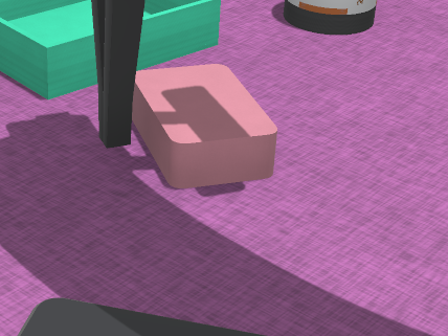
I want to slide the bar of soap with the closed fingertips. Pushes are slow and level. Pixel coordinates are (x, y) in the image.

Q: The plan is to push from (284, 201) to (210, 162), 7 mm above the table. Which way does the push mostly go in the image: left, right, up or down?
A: left

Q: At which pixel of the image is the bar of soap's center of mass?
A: (200, 122)

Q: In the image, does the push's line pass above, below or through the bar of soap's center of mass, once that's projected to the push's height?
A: Below it

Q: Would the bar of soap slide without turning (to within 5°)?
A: No.
